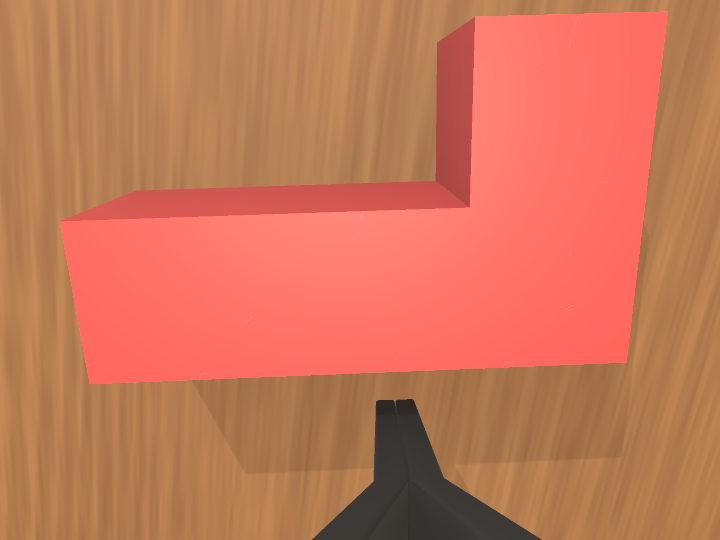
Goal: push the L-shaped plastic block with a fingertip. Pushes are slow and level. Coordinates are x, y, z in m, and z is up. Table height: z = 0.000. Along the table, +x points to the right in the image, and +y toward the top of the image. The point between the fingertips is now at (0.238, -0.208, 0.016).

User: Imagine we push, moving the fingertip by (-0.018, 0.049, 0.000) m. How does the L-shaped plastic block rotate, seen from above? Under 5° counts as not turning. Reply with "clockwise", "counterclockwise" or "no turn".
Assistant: clockwise

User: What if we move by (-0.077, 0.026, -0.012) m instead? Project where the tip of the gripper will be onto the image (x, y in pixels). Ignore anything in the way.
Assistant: (56, 323)

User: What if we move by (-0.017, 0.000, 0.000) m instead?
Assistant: (321, 445)

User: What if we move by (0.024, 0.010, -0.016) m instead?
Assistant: (484, 372)
